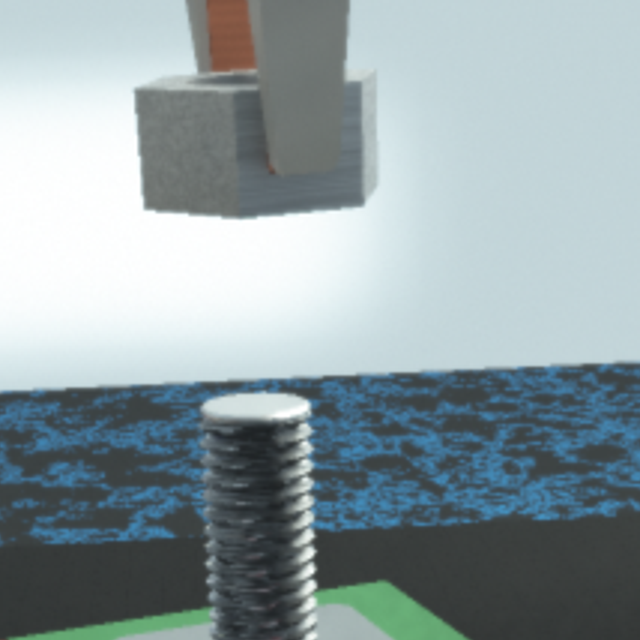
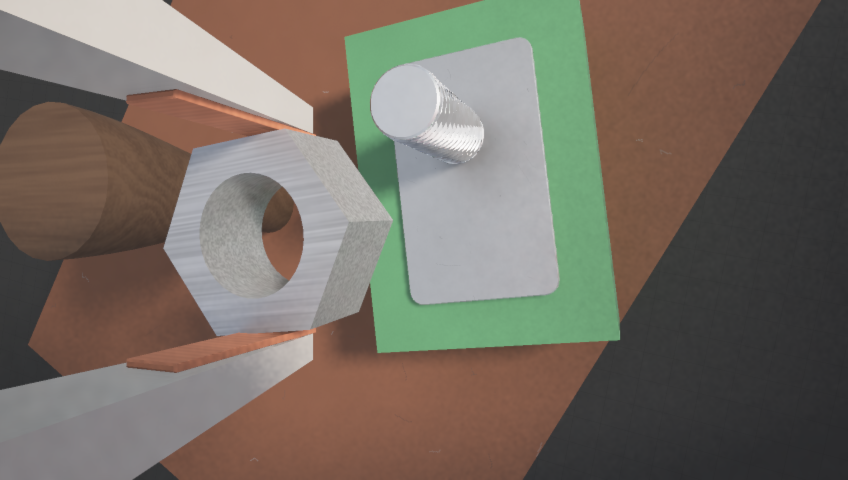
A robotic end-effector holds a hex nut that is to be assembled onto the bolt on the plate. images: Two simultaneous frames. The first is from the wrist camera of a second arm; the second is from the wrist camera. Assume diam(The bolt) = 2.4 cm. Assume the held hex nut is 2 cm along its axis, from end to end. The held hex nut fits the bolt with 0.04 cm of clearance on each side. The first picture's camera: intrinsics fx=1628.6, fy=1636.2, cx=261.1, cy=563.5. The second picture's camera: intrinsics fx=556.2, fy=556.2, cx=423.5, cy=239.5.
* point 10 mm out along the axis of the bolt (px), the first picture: [252, 356]
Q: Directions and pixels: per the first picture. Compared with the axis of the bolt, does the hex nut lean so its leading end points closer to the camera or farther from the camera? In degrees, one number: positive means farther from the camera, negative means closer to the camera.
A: 3
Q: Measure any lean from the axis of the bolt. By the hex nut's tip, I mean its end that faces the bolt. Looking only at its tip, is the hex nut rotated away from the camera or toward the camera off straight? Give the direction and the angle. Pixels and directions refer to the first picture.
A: Away from the camera, 3°
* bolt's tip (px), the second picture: [403, 101]
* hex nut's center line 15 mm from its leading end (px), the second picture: [266, 234]
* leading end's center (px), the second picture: [306, 232]
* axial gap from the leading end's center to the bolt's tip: 45.7 mm
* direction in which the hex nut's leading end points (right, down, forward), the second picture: [0.35, -0.05, 0.94]
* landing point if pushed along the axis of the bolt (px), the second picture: [384, 234]
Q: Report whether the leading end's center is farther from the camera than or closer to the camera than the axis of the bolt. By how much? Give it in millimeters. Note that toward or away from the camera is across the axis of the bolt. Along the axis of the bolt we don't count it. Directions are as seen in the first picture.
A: 40.8 mm closer
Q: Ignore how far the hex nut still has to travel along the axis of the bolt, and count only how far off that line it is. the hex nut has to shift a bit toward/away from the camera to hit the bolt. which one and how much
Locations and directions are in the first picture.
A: away, 40.8 mm
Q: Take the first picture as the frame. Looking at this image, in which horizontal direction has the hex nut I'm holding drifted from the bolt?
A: To the right.
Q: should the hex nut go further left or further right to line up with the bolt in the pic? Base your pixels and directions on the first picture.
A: further left
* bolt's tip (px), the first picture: [254, 404]
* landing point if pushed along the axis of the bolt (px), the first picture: [271, 451]
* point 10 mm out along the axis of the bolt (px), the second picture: [390, 93]
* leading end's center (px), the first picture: [263, 199]
